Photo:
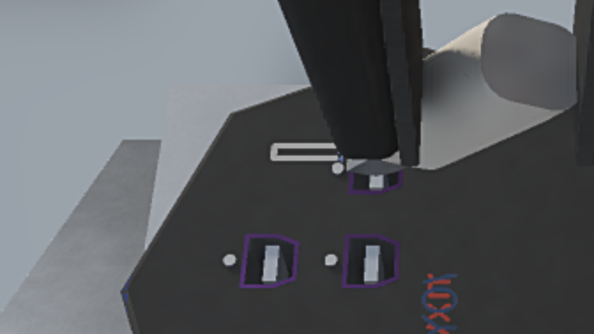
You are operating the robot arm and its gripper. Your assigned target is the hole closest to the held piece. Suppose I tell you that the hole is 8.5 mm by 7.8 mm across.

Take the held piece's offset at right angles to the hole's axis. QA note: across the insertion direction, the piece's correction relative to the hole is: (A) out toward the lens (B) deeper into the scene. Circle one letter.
B
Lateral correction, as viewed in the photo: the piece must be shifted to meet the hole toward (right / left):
Left
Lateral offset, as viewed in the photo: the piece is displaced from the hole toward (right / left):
Right
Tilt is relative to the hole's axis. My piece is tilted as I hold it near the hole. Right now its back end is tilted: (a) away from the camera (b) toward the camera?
b
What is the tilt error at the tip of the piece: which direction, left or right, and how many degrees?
Left, 24°
